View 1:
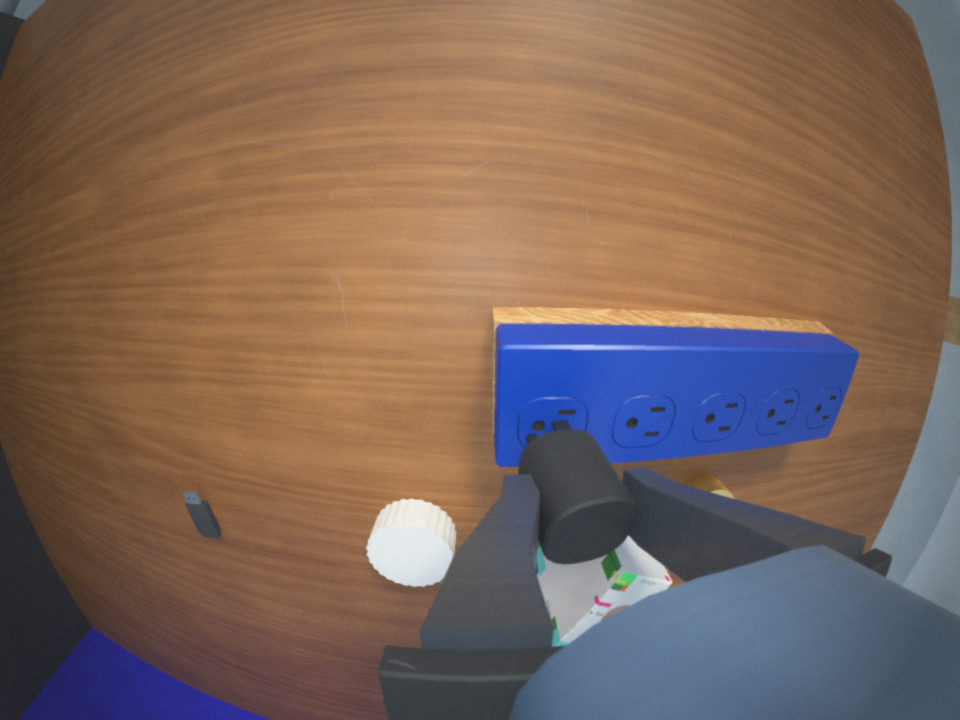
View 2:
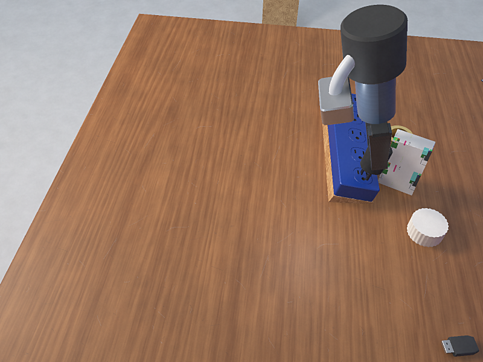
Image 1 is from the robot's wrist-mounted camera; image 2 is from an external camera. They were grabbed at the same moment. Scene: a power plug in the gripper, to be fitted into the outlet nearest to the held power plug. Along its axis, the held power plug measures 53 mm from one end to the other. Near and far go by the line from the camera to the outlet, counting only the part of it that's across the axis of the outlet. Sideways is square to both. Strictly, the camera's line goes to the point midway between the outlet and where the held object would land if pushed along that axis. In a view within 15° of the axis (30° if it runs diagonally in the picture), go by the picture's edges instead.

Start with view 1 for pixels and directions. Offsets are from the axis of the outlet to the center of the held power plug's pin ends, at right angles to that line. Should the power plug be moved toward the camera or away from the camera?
toward the camera
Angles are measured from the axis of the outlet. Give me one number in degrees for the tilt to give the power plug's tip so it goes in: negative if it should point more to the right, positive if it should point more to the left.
-8°
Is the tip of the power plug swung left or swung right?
It's swung left.
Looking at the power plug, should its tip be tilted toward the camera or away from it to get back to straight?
away
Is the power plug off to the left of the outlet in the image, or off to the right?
It's off to the left.
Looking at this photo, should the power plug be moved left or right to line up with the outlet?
It should be moved right.
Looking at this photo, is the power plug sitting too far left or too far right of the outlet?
It's sitting too far left.
